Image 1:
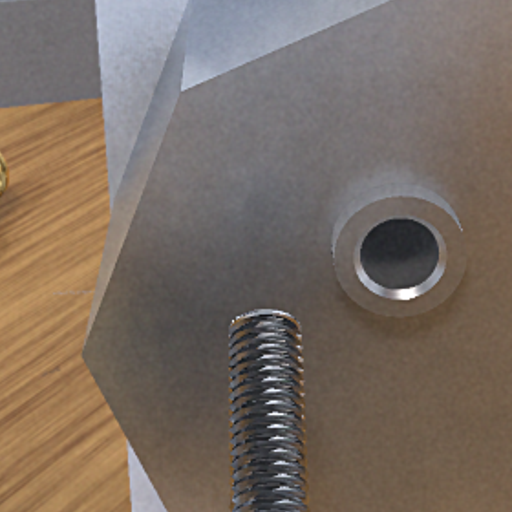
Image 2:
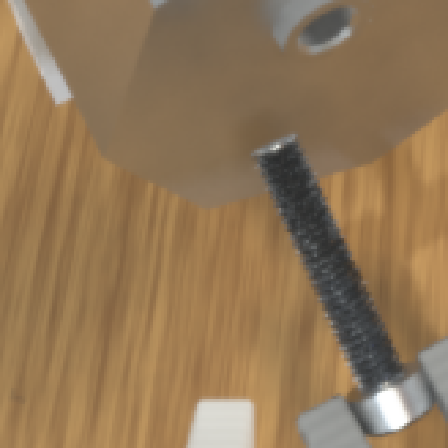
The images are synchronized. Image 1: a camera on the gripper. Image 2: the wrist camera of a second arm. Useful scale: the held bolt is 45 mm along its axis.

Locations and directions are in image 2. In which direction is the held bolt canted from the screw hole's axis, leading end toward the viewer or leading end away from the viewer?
Toward
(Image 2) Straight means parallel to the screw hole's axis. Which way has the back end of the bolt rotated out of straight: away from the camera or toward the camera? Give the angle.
Away from the camera, 30°
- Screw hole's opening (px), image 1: (400, 257)
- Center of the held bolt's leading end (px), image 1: (265, 327)
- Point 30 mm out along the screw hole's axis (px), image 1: (433, 396)
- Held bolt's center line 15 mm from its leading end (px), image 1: (268, 457)
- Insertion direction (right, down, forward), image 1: [0.03, -0.30, 0.95]
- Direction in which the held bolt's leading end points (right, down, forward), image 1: [0.01, -0.74, 0.67]
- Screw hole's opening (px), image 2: (328, 30)
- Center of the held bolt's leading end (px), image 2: (273, 143)
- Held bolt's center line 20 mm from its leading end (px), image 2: (329, 265)
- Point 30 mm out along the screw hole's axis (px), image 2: (425, 185)
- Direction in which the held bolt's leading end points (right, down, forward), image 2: [-0.41, -0.91, -0.04]
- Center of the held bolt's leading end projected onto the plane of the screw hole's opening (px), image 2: (236, 79)
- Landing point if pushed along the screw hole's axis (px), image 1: (263, 274)
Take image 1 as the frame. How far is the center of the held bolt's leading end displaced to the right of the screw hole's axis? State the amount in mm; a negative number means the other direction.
-16
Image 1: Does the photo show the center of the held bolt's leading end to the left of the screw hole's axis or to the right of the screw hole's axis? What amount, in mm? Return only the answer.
Left, 16 mm
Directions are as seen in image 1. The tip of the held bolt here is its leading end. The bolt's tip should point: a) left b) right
a
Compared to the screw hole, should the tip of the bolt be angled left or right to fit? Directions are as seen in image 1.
Left.
